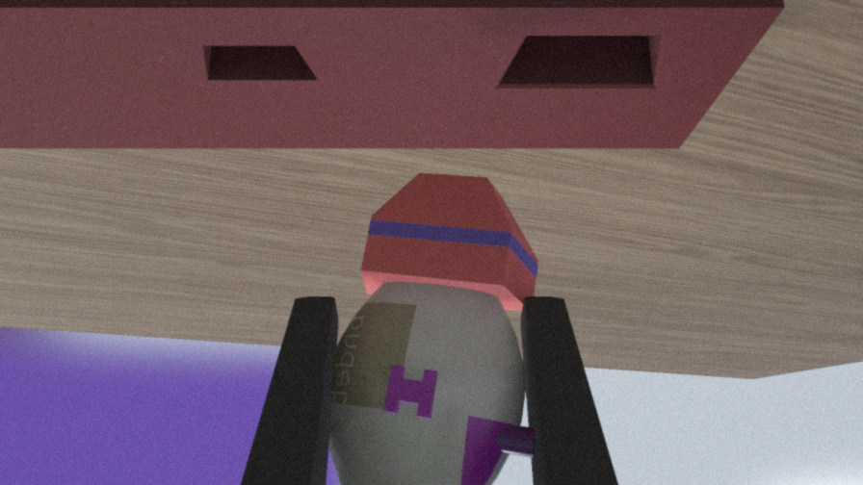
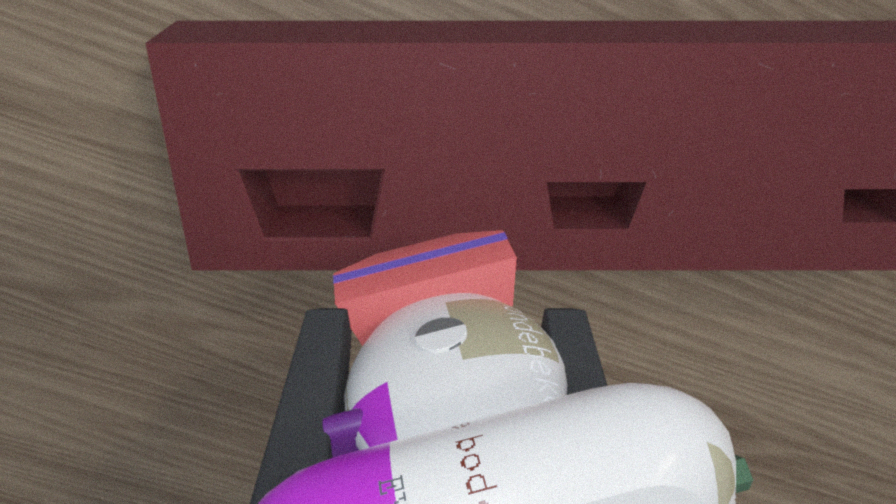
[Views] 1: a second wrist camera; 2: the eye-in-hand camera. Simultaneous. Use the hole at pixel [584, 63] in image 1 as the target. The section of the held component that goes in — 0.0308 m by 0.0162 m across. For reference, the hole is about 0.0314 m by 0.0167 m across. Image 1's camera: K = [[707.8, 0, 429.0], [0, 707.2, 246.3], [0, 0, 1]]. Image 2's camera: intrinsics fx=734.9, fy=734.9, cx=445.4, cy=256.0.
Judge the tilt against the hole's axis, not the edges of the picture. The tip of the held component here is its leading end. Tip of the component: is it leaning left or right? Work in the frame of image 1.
Right.

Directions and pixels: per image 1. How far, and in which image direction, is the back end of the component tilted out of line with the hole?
9° to the left

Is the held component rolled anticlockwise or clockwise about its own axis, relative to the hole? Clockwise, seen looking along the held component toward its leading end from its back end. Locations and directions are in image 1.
Anticlockwise

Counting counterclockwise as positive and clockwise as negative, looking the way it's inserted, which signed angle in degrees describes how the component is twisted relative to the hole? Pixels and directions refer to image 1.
11°
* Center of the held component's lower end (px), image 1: [456, 184]
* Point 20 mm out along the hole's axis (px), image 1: [592, 159]
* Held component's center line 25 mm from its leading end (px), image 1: [434, 319]
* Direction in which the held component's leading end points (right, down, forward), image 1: [0.16, -0.94, 0.30]
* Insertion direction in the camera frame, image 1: [0.00, -0.95, 0.32]
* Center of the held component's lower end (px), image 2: [420, 261]
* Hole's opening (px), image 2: [313, 206]
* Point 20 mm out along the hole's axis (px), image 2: [297, 250]
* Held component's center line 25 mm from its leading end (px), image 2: [440, 336]
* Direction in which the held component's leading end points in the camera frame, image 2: [-0.16, -0.48, 0.86]
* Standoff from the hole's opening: 24.9 mm
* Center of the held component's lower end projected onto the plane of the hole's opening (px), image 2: [423, 204]
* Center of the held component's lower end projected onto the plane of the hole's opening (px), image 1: [455, 64]

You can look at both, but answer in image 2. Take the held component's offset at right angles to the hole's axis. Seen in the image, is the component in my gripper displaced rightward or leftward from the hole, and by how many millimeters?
Rightward, 24.0 mm

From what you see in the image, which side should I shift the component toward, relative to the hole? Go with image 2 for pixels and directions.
The left
